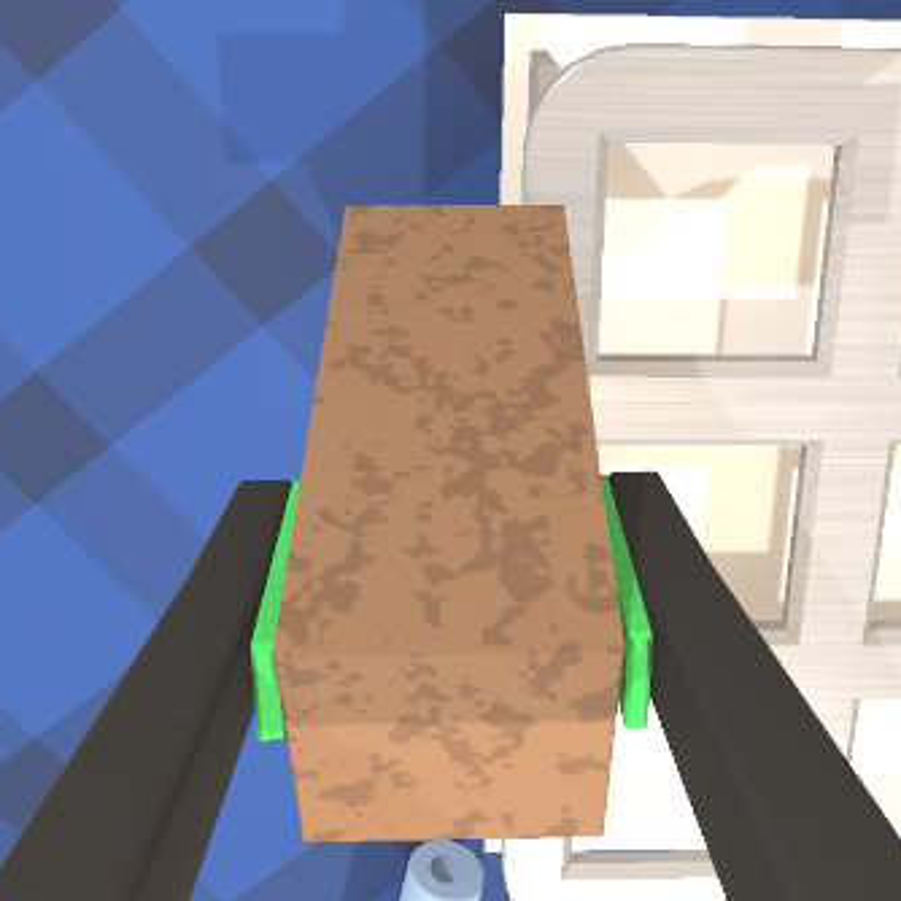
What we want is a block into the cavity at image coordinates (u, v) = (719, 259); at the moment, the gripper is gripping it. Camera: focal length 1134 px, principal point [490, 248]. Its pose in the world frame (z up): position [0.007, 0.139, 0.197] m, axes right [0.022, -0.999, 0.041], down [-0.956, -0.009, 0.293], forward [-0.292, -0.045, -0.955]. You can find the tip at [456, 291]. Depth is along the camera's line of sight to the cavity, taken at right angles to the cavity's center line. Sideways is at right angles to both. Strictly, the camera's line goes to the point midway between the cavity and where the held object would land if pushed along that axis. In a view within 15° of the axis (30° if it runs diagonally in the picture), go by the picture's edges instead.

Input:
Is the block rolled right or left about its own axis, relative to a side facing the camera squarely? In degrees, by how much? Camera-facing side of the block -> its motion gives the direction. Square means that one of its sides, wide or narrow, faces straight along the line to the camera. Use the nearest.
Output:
1 deg left

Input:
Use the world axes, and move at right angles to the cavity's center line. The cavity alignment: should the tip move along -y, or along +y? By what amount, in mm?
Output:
41.9 mm -y

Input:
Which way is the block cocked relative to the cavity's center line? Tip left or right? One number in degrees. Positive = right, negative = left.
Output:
7

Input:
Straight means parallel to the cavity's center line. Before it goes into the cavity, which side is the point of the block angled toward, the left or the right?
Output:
It's angled toward the right.

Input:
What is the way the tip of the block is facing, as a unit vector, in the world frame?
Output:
[0.29, -0.01, -0.96]

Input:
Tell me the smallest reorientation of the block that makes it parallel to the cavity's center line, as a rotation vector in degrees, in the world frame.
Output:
[1, 17, 0]

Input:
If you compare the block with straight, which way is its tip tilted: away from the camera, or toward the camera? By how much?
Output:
Toward the camera, 16 degrees

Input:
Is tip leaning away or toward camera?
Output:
toward

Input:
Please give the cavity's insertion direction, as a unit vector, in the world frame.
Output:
[0.00, 0.00, -1.00]
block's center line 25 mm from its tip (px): [455, 402]
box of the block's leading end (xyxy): [345, 203, 563, 372]
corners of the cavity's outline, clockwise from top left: [611, 144], [845, 147], [820, 366], [599, 365]
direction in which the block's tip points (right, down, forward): [-0.02, -0.56, 0.83]
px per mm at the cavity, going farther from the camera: 5.9
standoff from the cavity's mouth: 7.5 mm
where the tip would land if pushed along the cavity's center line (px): [455, 276]
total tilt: 17 deg
